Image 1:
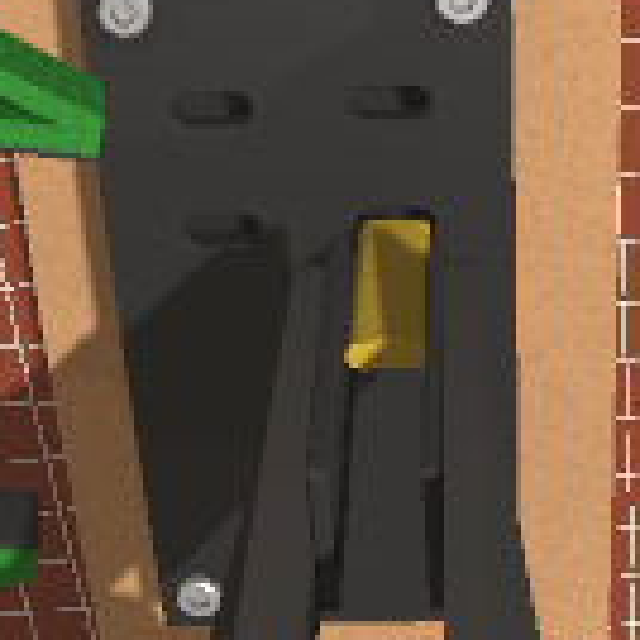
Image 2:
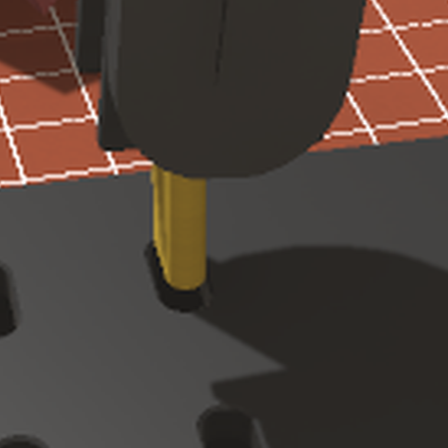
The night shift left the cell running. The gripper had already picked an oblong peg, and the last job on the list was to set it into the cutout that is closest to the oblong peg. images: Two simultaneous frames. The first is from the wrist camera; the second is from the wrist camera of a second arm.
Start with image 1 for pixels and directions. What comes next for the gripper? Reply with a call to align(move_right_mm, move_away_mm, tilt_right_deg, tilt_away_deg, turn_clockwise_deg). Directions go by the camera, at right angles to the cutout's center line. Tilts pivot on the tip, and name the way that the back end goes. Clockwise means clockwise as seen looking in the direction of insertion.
align(0.0, 0.0, 0, 0, 0)
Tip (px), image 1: x=395, y=231
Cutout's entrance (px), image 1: x=395, y=225
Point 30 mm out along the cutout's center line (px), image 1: x=386, y=352
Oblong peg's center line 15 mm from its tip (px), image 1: x=390, y=290
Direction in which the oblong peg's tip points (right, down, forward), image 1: [-0.02, -0.47, 0.88]
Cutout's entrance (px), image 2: x=179, y=272
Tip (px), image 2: x=179, y=257
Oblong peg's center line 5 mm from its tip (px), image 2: x=179, y=207
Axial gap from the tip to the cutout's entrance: 1.5 mm
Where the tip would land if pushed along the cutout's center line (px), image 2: x=179, y=272
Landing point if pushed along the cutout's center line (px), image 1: x=395, y=225
